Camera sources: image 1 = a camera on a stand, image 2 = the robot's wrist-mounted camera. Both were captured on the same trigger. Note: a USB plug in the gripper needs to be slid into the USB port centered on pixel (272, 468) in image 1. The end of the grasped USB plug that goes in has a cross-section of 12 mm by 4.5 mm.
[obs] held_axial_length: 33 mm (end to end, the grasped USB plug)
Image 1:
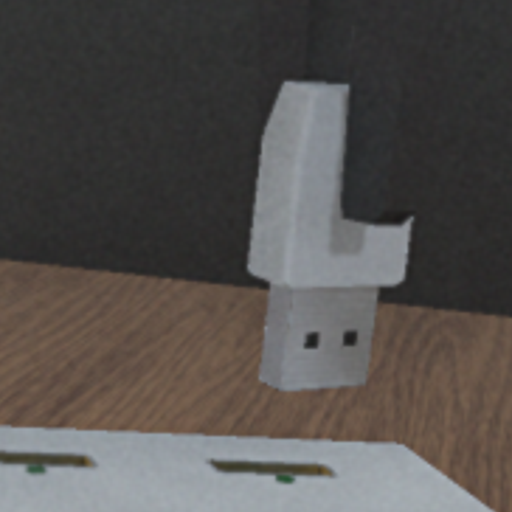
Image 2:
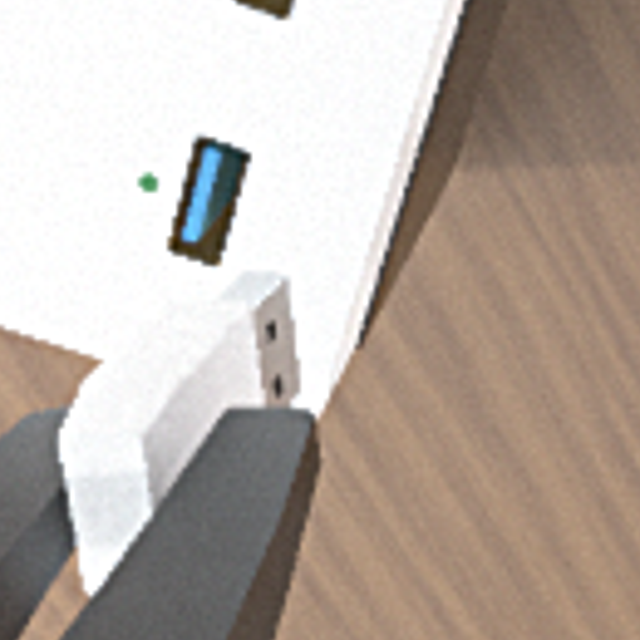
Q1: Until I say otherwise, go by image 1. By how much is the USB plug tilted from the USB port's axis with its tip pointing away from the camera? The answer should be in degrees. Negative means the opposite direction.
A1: +4
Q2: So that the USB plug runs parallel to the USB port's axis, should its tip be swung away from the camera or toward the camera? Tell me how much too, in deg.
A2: 4° toward
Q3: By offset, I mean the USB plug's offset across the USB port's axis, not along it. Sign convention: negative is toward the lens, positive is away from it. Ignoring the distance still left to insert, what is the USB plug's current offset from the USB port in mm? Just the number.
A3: 11
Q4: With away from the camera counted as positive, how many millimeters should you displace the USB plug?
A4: -11 mm
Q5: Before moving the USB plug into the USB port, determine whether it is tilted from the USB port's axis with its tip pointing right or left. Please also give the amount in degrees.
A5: 1° left
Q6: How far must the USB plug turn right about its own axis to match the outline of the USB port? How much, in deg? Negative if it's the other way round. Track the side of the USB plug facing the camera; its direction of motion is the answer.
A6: -21
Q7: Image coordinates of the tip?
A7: (312, 383)
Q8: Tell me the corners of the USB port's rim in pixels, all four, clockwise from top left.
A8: (208, 460), (322, 464), (336, 476), (219, 472)
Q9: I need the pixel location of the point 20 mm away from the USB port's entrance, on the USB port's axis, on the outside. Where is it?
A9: (290, 282)
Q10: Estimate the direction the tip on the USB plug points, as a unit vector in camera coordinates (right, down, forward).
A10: [-0.12, 0.97, 0.20]
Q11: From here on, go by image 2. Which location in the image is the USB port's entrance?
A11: (208, 202)
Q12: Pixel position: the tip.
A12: (272, 331)
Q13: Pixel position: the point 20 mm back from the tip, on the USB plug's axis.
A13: (184, 433)
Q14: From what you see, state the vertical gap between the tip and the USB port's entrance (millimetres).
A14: 8
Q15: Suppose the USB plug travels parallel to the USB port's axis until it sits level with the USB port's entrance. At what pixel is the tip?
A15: (295, 296)
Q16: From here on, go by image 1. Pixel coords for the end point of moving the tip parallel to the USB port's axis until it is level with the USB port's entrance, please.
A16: (306, 449)
